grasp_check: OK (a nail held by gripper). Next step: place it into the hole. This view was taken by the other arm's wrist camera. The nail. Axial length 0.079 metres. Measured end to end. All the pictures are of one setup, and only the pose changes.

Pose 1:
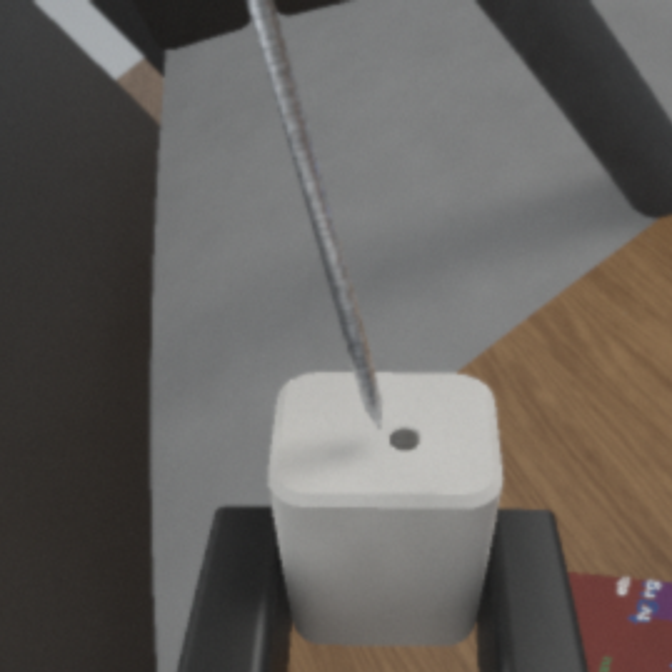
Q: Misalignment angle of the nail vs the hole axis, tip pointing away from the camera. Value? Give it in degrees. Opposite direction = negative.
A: -13
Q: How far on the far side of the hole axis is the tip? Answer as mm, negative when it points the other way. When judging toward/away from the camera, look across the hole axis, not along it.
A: 0
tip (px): [379, 428]

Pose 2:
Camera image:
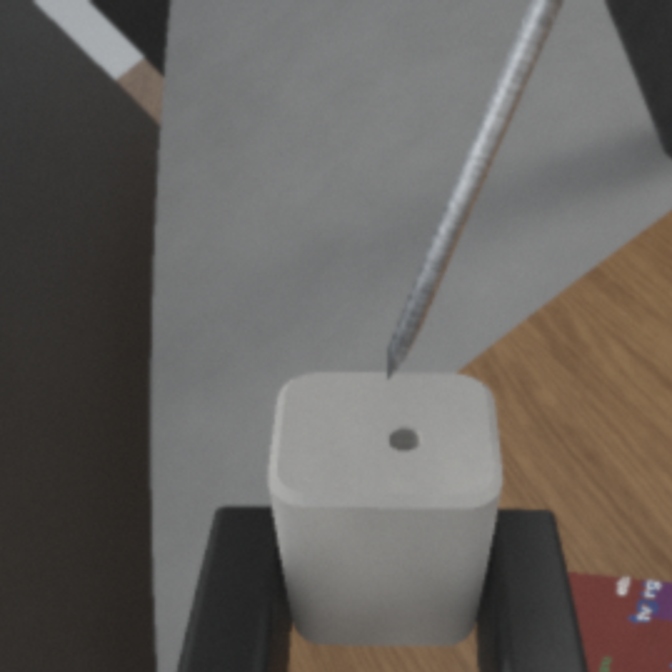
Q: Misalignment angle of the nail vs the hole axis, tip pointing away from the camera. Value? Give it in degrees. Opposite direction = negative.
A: -7
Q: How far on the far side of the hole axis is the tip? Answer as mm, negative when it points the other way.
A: -3
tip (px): [387, 378]

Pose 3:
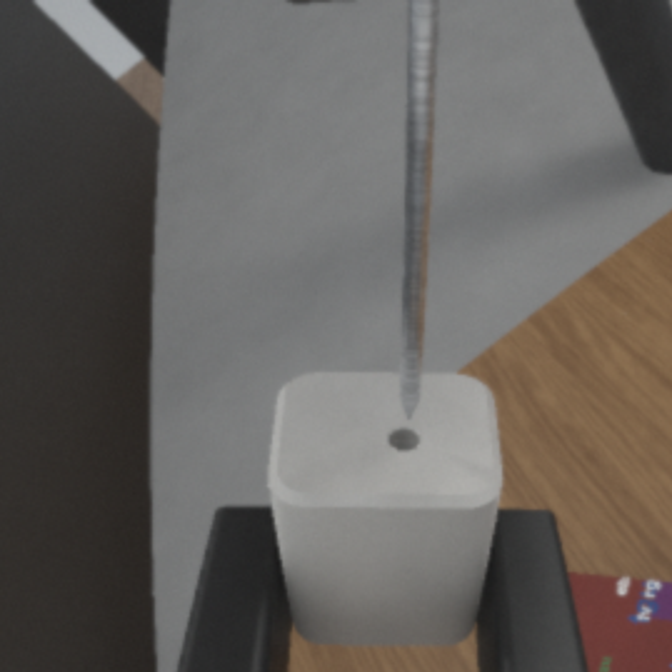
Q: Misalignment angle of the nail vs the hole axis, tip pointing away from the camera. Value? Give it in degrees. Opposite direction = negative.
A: 0
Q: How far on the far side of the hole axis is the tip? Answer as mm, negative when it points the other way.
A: 0
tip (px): [409, 418]

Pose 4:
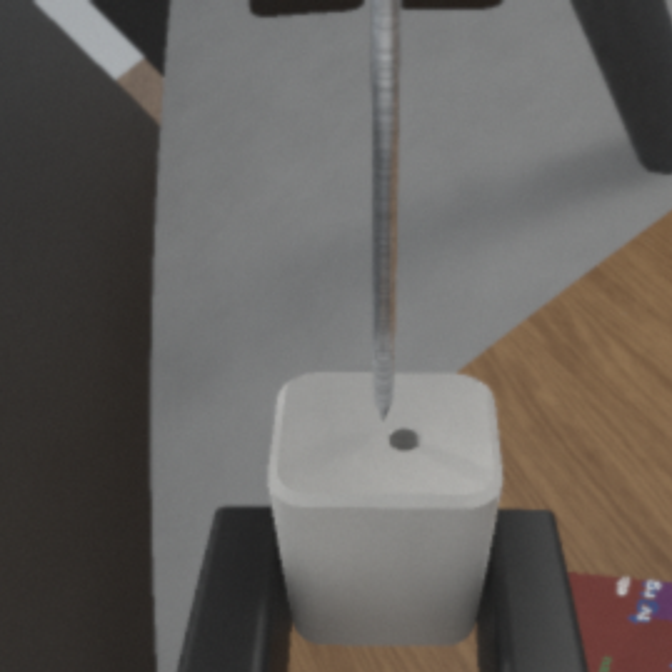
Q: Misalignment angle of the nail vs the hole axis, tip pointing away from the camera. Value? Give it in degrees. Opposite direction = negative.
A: 0
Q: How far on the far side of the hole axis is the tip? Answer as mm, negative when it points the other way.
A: 1
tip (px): [383, 419]

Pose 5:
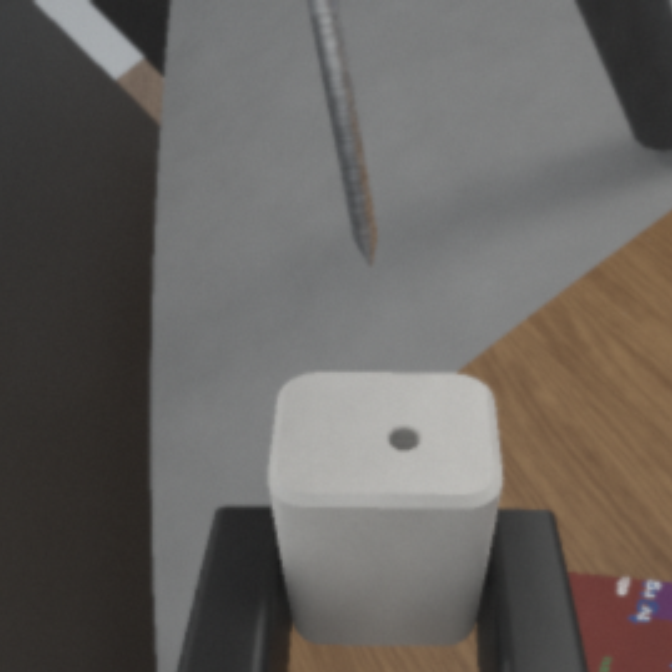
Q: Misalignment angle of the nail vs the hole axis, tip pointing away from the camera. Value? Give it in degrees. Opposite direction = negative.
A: 1
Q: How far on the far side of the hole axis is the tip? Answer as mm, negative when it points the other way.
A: 0
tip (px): [370, 265]
